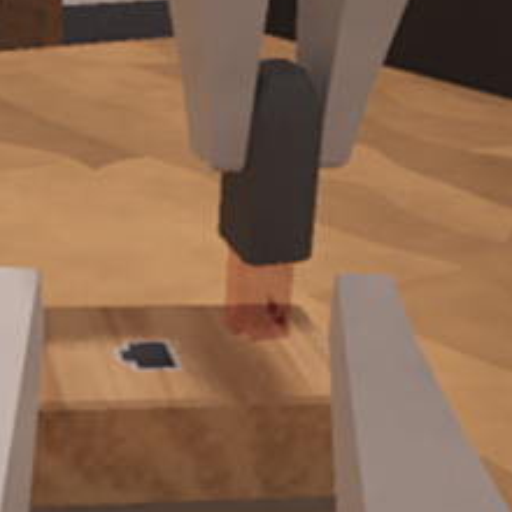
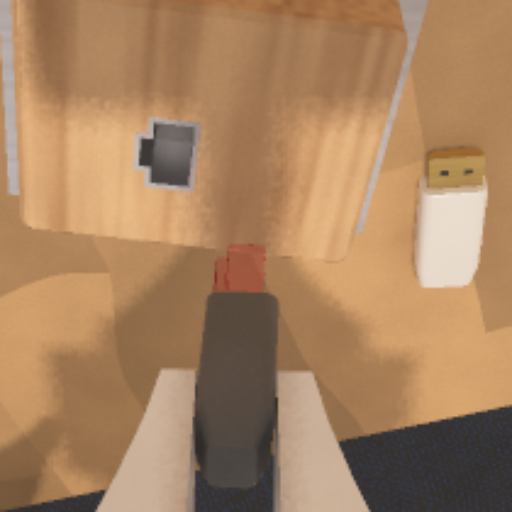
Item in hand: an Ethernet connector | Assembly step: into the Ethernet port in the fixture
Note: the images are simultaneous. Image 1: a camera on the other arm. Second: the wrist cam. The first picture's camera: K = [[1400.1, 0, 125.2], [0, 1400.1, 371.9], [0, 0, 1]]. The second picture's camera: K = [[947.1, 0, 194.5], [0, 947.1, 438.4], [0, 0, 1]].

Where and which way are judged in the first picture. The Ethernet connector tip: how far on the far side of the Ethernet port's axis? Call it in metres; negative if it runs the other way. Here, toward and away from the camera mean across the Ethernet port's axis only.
-0.0102

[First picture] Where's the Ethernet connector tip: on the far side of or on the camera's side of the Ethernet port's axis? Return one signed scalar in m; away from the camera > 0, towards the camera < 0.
-0.0102

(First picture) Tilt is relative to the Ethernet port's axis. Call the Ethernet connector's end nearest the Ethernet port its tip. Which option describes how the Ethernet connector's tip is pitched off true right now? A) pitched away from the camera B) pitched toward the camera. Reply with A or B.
A

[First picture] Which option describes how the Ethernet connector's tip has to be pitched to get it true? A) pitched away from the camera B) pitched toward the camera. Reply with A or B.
B
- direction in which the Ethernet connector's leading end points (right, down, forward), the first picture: [-0.02, 0.89, 0.46]
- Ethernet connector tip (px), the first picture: [258, 326]

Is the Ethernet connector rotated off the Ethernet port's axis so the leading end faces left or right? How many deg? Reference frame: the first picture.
right, 1°

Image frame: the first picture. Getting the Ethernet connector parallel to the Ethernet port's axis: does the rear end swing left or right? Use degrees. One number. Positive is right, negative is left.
+1
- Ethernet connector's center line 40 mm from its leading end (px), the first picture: [273, 104]

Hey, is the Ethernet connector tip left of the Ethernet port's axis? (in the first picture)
no

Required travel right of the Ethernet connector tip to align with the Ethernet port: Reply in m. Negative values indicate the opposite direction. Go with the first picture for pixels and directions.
-0.0188
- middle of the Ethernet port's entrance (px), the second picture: [171, 155]
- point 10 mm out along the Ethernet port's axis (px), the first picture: [154, 305]
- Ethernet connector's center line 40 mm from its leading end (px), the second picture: [233, 436]
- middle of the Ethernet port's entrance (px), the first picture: [151, 355]
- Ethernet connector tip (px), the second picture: [246, 268]
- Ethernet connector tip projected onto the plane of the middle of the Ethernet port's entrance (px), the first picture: [252, 385]

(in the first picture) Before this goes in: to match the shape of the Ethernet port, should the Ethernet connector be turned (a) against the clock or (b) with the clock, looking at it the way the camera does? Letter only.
b

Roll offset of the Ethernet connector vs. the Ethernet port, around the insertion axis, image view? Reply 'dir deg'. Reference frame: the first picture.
ccw 7
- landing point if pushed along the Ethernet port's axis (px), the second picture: [247, 230]
